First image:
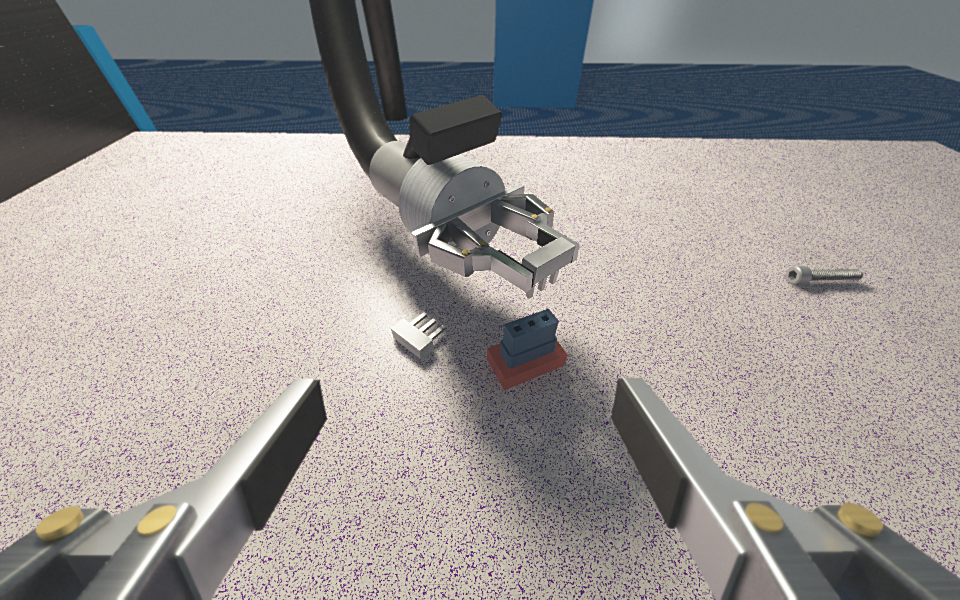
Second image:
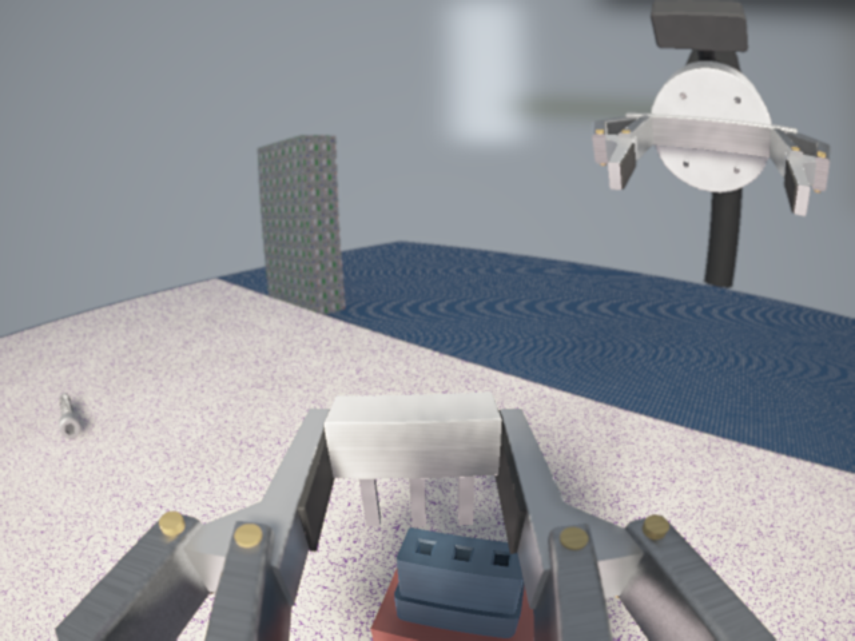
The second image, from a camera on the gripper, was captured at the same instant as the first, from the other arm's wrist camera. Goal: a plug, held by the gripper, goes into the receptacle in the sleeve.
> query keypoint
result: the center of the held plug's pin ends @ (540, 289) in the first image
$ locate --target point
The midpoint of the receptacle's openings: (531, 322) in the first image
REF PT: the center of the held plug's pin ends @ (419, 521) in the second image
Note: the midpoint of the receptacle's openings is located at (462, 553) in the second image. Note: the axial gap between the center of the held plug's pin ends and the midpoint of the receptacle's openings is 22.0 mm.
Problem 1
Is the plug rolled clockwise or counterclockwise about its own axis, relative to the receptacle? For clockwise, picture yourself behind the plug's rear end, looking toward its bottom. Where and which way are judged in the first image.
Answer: Counterclockwise
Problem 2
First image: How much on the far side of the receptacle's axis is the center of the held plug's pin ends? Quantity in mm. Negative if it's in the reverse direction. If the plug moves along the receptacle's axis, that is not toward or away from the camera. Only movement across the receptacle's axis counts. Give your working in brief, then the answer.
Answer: The first image: bottom at (540, 289), receptacle at (531, 322)
The second image: bottom at (419, 521), receptacle at (462, 553)
Let g be the gap along the axis, d the offset away from the first image's camera, and s the offset to the right in the first image
s ≈ 2.6 mm
In the first image it looks 25.0 mm out along the axis: 0.67 g + 0.75 d - 0.01 s = 25.0
In the second image it looks 7.9 mm out along the axis: 0.63 g - 0.54 d + 0.56 s = 7.9
Solving: g = 22.0 mm, d = 13.7 mm
Answer: 13.7
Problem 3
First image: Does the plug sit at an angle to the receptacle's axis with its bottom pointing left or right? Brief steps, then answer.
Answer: Bottom at (540, 289)
30 mm back along its center line: (548, 257)
If it were straight, that would be at (546, 256)
The difference has a component of 2.1 px right
At about 1.53 px/mm, that's 2.1 / 1.53 = 1.4 mm
Its rear end leans asin(1.4 / 30) = 3° that way, so its bottom points left
Answer: Left
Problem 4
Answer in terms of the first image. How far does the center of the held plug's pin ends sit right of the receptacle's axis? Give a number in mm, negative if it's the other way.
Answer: 2.6
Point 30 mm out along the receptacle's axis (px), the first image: (536, 293)
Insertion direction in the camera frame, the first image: [0.00, 0.70, 0.71]
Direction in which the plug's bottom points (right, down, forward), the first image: [-0.04, 0.69, 0.73]
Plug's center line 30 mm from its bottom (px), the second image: (413, 426)
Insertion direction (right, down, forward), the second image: [0.02, 0.95, 0.32]
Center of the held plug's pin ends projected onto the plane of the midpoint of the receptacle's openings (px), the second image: (421, 570)
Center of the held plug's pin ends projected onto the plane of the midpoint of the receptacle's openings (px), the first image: (537, 310)
